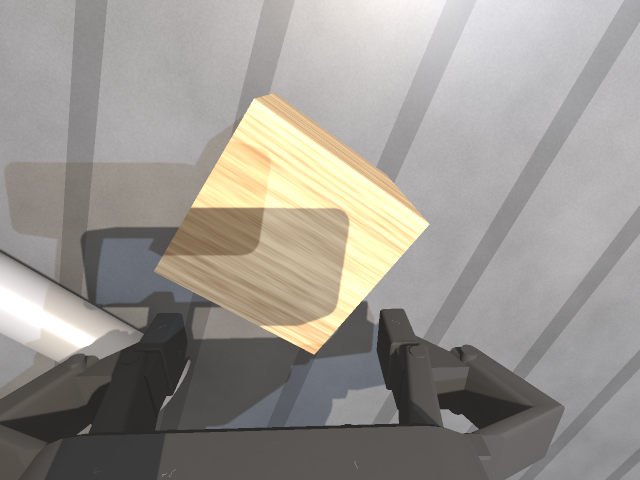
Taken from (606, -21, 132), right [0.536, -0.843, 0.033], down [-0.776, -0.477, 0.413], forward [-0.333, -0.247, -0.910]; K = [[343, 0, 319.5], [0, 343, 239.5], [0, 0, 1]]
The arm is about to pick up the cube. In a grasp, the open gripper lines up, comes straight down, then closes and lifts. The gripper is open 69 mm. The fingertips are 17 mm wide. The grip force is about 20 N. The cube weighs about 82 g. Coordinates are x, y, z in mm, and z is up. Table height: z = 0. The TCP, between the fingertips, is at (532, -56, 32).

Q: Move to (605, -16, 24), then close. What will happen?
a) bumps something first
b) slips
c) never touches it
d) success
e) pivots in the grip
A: b
